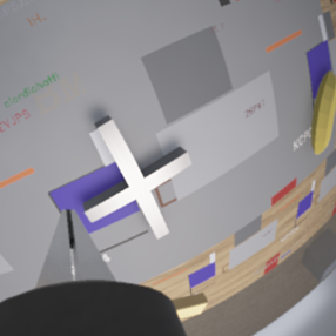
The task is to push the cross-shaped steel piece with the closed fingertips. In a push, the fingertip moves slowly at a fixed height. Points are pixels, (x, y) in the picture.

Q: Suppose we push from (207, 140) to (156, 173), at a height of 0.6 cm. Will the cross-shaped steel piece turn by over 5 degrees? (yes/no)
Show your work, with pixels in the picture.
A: In the picture, it goes mostly left.
The center of mass is at (137, 184).
The push's line passes through the center of mass.
Pushing left, through the center of mass, slides it with almost no turn.
Answer: no
